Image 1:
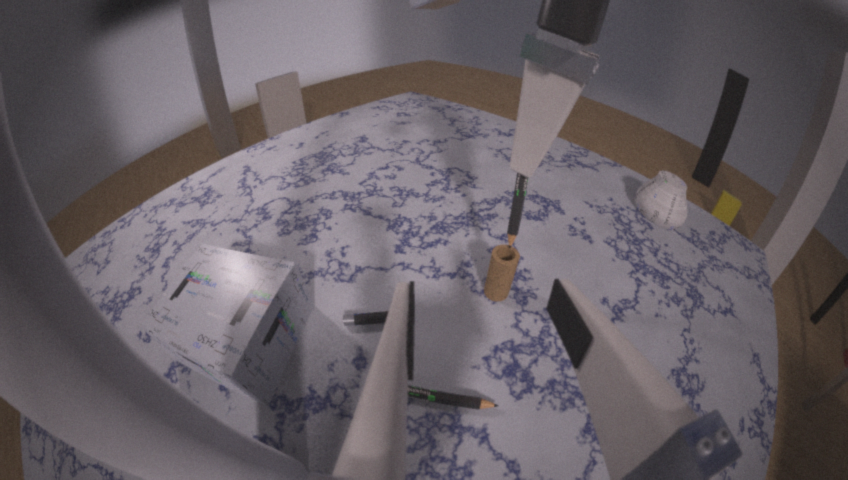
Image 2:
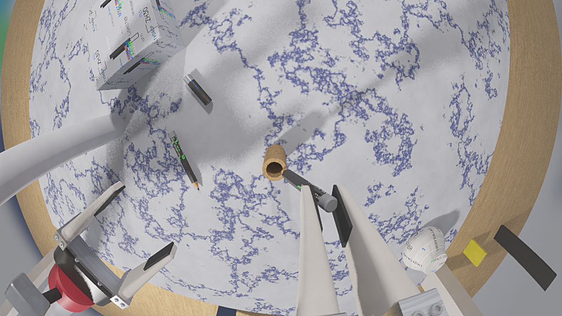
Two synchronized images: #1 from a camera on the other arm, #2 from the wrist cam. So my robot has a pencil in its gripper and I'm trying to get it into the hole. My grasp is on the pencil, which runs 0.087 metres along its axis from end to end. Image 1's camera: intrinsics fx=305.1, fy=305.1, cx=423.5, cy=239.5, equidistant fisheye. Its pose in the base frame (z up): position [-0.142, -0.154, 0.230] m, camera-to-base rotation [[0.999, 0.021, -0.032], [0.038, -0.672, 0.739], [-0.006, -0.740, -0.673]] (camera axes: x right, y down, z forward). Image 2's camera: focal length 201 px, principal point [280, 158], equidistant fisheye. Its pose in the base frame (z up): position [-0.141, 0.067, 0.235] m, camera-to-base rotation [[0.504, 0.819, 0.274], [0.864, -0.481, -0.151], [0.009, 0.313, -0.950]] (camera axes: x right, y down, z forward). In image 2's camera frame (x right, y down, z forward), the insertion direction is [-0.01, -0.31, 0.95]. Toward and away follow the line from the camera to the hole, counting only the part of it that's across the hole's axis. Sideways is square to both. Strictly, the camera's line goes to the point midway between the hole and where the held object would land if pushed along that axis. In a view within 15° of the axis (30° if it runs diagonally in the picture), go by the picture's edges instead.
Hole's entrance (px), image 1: [506, 253]
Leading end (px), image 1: [509, 248]
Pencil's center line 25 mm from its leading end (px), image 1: [514, 220]
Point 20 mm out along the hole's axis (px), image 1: [510, 236]
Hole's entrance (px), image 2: [274, 169]
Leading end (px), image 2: [281, 170]
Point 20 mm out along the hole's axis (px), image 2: [274, 178]
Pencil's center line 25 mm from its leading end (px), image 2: [291, 177]
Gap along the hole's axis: 1.0 mm
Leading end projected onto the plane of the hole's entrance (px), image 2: [281, 170]
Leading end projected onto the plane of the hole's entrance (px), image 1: [509, 249]
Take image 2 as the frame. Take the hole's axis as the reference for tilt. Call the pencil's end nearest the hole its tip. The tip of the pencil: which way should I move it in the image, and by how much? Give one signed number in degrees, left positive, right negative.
-20°
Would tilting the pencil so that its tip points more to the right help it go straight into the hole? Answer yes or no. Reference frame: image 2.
yes
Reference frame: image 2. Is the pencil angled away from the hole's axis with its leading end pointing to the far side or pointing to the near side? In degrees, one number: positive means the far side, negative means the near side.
7
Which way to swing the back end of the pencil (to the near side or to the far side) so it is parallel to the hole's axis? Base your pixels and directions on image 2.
Far side
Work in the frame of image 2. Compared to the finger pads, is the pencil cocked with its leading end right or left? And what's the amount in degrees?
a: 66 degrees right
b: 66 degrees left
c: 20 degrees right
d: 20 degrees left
d
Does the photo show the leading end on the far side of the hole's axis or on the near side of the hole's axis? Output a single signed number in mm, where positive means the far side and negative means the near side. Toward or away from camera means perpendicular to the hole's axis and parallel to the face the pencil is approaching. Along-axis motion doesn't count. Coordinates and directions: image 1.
6.7
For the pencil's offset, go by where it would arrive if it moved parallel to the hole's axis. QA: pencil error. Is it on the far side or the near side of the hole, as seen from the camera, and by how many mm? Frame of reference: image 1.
Far side, 6.7 mm
